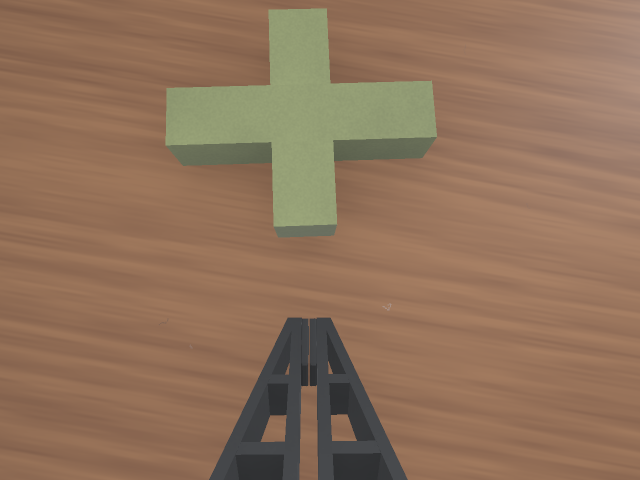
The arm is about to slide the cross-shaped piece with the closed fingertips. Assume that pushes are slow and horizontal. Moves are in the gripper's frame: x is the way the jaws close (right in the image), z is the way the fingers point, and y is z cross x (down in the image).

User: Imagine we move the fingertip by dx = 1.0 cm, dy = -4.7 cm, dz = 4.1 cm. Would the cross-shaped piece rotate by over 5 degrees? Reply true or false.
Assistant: true
